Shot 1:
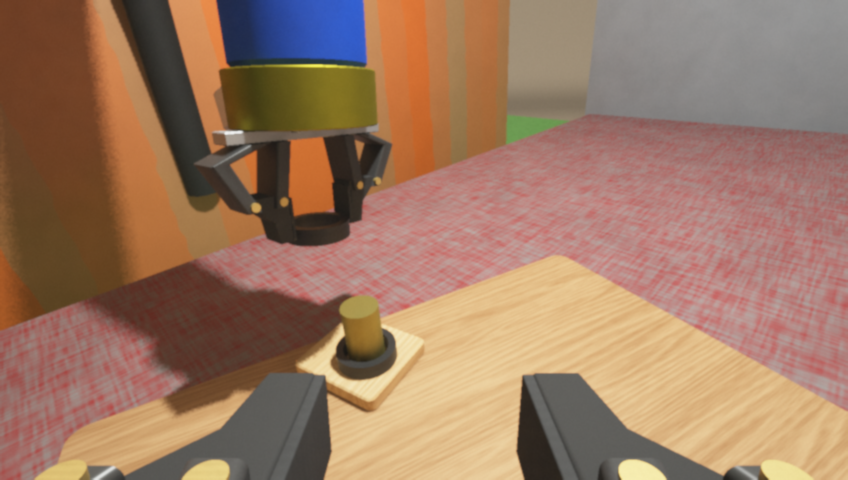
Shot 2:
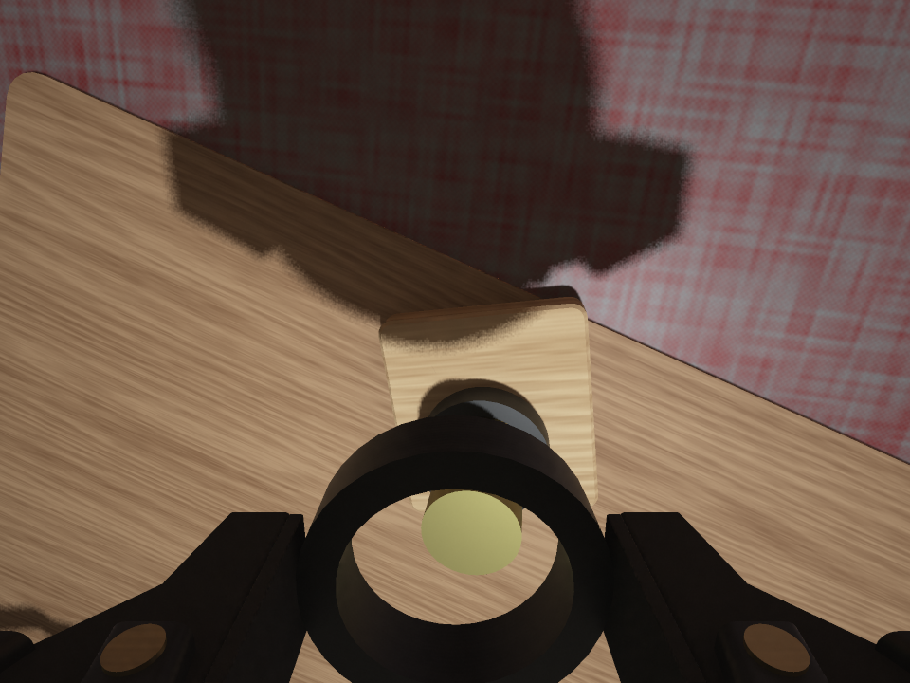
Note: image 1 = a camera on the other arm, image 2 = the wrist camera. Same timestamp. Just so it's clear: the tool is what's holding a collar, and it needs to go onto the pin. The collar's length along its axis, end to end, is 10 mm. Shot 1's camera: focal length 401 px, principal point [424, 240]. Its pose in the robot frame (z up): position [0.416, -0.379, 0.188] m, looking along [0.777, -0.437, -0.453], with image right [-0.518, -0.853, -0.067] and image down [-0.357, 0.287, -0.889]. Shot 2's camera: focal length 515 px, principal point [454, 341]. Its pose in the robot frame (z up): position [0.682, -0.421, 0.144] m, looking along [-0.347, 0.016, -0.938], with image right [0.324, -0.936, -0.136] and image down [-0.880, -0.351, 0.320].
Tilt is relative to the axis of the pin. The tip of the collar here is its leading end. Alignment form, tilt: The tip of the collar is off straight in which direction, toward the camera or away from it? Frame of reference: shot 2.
The tip is off straight by 4° away from the camera.

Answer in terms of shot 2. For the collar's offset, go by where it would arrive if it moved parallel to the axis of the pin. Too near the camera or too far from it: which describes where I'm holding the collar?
Too near the camera.

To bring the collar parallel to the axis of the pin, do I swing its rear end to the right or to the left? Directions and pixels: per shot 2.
Left
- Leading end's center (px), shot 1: [318, 235]
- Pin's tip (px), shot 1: [359, 306]
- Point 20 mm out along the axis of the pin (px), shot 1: [354, 277]
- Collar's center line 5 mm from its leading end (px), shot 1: [317, 227]
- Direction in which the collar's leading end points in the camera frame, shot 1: [0.02, 0.94, 0.33]
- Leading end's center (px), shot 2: [454, 541]
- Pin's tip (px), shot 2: [470, 534]
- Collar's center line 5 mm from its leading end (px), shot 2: [454, 566]
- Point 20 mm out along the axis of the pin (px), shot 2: [459, 605]
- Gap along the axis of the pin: 38 mm
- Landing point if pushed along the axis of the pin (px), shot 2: [479, 415]
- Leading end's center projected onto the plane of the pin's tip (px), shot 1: [329, 289]
